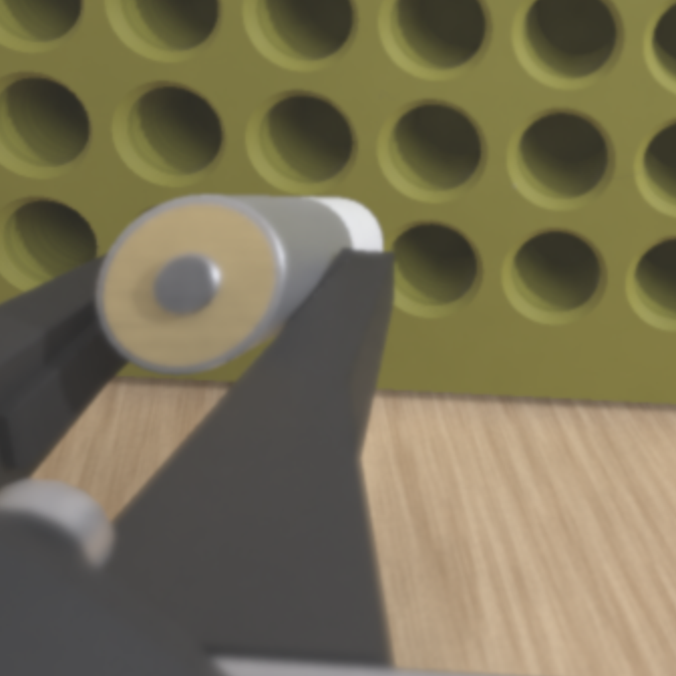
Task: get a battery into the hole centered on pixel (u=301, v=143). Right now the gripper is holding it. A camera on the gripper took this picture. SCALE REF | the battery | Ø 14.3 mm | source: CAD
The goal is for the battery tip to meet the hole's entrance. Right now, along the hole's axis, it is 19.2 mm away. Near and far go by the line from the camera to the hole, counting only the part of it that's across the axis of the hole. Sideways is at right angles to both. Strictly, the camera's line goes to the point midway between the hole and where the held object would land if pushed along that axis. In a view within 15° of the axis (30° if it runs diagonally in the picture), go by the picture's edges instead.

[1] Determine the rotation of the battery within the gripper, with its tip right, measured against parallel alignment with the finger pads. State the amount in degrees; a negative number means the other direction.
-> -9
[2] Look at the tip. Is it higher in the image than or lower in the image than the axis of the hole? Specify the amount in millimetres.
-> Lower, 14.7 mm
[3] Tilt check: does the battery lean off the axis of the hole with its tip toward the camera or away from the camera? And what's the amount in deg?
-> Away, 24°
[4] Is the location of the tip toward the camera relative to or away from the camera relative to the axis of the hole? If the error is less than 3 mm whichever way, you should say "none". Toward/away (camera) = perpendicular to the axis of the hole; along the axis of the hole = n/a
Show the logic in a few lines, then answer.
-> Tip at [330, 248], hole at [301, 143]
Gap along the axis ≈ 19.2 mm
Pushed straight in, it lands at [376, 194]
Its miss has a component of 11.8 px toward the camera
Scale that way ≈ 5.64 px/mm
Offset = 11.8 / 5.64 = 2.1 mm
Final answer: none
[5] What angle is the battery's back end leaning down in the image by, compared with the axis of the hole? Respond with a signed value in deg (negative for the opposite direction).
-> -10
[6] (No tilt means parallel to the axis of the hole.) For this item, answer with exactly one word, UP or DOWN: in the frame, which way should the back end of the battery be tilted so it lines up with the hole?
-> DOWN
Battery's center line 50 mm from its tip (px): [190, 283]
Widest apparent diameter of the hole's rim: 97 px
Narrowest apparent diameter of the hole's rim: 87 px
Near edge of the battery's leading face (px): [371, 213]
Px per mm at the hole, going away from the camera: 5.7
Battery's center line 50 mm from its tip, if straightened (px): [83, 543]
